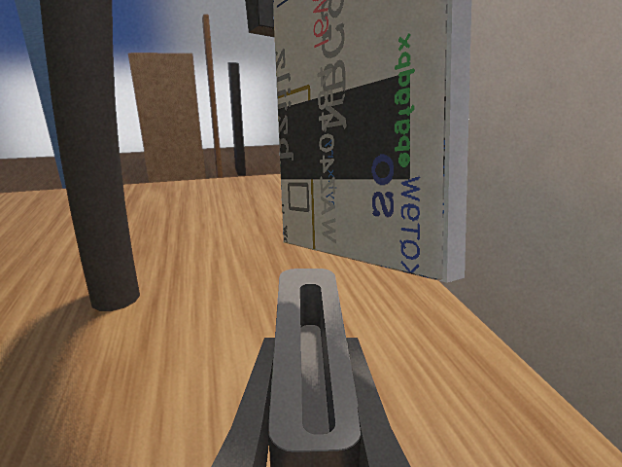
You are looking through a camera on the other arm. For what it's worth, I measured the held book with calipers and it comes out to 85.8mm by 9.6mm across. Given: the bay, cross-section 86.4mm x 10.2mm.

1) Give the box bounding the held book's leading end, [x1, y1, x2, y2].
[285, 240, 457, 281]
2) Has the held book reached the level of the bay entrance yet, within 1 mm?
No
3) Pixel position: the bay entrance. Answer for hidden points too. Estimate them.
[313, 340]
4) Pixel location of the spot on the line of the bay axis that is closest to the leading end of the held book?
[314, 255]
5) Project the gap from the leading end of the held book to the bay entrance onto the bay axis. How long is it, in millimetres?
38 mm
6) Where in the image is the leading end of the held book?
[352, 255]
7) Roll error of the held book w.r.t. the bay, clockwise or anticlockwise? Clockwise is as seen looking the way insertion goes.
Anticlockwise
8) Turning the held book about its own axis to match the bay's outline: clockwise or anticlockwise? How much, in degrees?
Clockwise, 33°
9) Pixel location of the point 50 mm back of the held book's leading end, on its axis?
[350, 110]
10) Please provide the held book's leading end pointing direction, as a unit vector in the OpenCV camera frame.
[0.03, 0.99, 0.15]
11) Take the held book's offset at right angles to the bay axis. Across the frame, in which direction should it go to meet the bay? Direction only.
left
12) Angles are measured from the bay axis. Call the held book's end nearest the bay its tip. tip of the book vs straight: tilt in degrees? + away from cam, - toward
-15°
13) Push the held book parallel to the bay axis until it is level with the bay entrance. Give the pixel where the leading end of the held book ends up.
[348, 341]
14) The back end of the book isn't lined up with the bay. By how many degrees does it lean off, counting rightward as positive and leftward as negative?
-3°
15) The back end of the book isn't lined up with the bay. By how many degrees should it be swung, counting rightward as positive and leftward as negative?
+3°
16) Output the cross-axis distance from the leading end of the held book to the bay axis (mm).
14 mm
